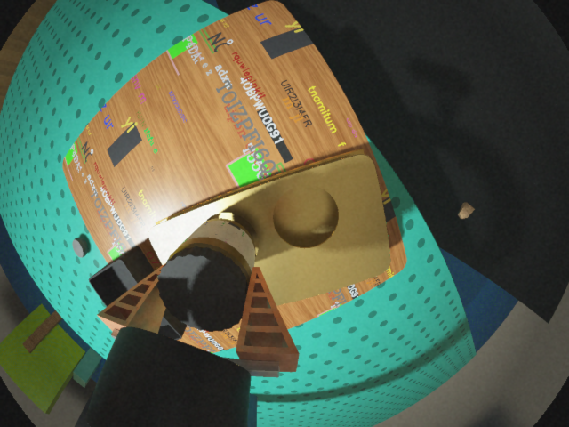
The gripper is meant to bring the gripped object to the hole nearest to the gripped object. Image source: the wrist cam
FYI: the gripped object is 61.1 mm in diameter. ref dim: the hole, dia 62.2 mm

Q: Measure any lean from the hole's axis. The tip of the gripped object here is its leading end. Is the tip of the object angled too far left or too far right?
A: Too far left
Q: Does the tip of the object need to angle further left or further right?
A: Further right
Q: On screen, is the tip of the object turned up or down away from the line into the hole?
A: down
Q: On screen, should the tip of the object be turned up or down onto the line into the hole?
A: up
